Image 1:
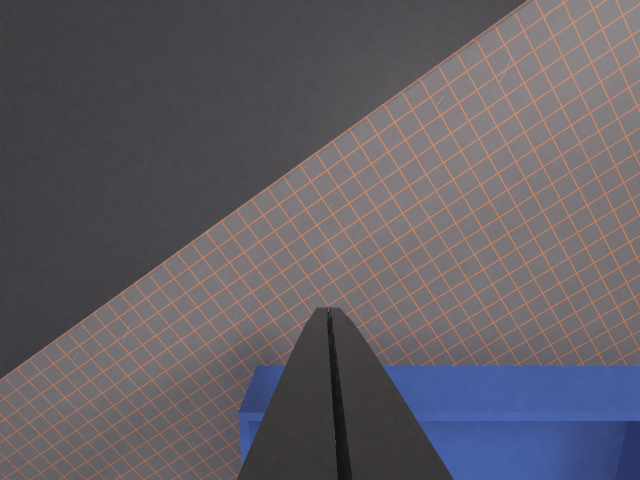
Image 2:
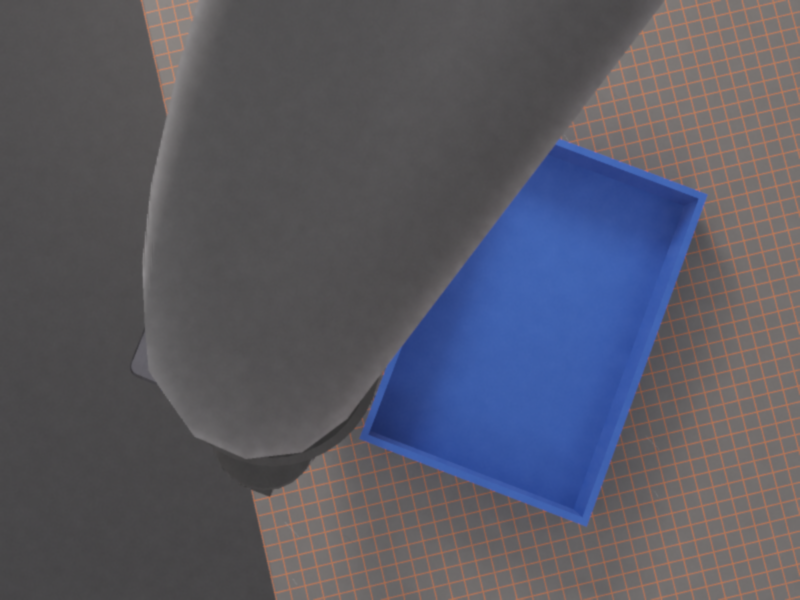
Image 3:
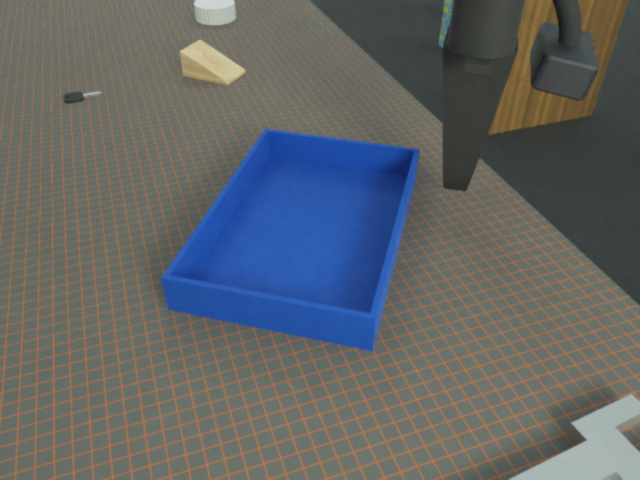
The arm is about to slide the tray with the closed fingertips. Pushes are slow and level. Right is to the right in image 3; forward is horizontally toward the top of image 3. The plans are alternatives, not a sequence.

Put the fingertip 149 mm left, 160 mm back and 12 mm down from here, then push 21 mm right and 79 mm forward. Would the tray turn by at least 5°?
No.

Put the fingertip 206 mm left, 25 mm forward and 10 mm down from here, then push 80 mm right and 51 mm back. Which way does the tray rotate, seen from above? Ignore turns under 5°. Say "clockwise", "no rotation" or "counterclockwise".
no rotation

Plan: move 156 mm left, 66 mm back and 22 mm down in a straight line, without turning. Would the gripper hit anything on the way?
Yes

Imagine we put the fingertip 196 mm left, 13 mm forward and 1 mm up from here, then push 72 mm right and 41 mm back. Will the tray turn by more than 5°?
No.

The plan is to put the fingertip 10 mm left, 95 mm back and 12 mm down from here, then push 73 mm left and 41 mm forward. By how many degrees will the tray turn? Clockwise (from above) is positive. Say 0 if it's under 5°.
0

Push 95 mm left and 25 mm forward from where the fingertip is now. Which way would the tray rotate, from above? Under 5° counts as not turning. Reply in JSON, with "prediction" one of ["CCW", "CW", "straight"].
{"prediction": "CCW"}

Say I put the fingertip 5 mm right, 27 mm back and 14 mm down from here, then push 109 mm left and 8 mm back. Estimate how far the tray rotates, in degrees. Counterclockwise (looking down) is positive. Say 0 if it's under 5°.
0

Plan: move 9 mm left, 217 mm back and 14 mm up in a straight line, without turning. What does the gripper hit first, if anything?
Nothing

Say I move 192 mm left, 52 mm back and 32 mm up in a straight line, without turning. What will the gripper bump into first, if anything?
The tray

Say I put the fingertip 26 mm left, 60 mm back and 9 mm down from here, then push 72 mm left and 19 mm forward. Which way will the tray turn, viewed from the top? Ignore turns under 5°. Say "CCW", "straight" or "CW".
straight
